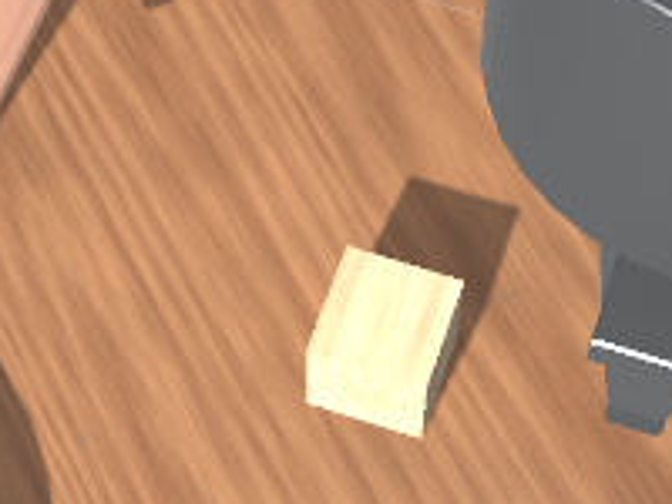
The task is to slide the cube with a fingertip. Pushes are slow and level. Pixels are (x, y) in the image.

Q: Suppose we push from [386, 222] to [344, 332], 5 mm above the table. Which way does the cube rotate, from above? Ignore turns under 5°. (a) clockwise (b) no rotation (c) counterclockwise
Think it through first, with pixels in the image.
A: In the image, it goes mostly down.
The center of mass is at [384, 342]. Projected to the push's height, it's at [383, 358].
The push's line passes left of the center of mass.
Pushing down, left of the center of mass, turns it counterclockwise.
Answer: c
